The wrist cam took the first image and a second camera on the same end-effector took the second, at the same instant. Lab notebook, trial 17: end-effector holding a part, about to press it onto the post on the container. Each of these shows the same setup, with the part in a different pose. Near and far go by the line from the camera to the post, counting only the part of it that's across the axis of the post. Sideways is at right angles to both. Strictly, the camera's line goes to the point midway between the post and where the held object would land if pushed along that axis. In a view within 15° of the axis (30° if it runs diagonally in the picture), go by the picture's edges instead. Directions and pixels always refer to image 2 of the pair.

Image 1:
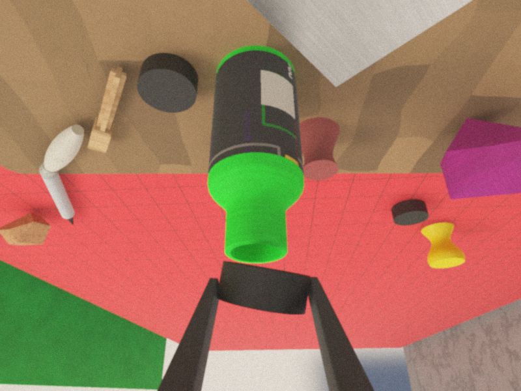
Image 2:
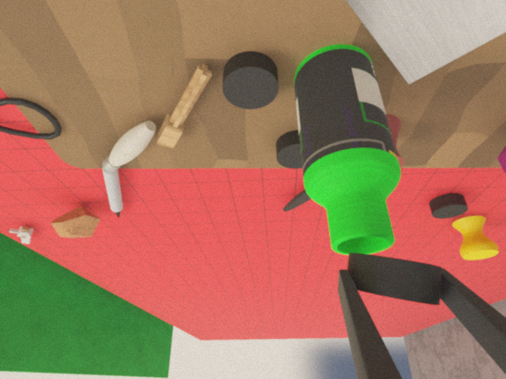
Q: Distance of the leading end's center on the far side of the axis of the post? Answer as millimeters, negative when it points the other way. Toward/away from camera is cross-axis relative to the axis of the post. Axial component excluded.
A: -17
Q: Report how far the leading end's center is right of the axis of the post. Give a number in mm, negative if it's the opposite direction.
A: 11

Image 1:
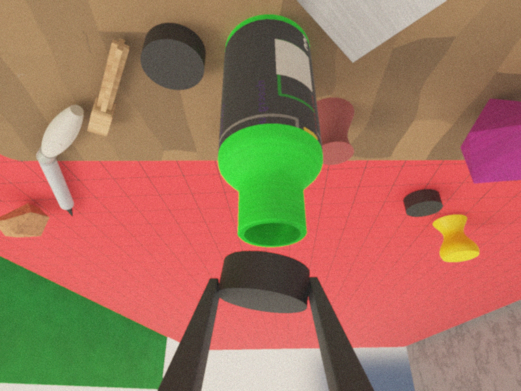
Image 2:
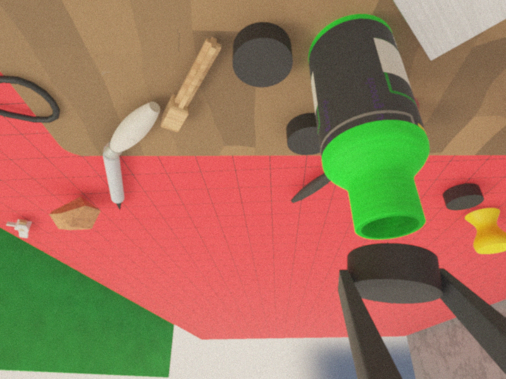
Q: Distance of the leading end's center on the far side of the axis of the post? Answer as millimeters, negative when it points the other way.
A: -1
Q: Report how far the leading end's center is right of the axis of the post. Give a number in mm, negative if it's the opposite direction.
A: -2
